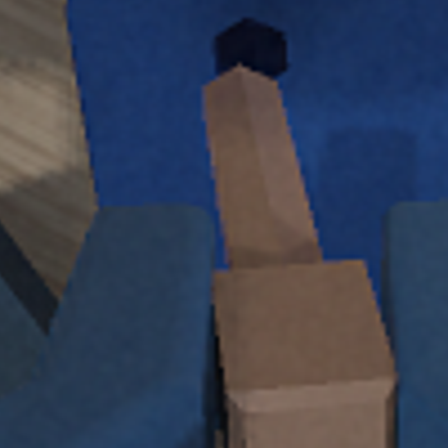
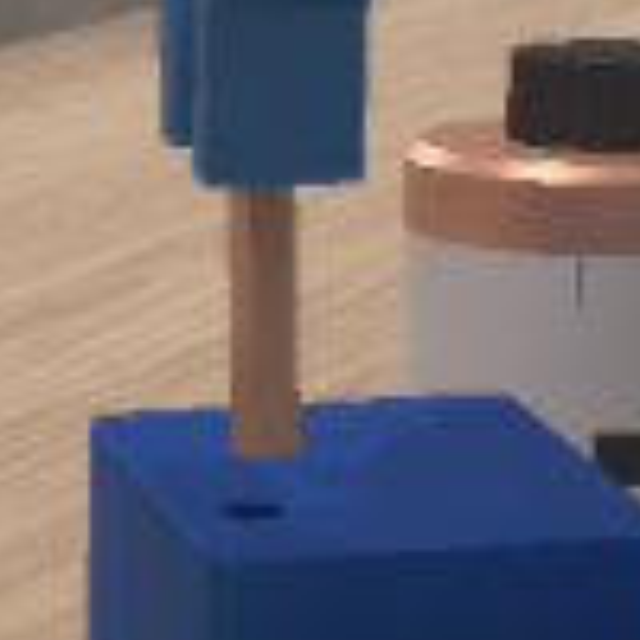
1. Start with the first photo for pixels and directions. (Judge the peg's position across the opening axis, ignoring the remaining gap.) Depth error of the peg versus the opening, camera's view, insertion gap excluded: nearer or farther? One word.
farther
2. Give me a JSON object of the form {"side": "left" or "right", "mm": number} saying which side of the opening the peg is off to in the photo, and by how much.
{"side": "left", "mm": 1}
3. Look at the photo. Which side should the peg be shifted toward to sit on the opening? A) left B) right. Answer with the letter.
B
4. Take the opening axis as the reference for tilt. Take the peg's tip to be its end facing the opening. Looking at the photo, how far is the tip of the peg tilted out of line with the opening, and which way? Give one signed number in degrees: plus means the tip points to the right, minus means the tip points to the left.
-7°
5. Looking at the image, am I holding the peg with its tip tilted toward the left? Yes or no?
Yes
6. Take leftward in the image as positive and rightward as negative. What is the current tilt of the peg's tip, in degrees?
7°
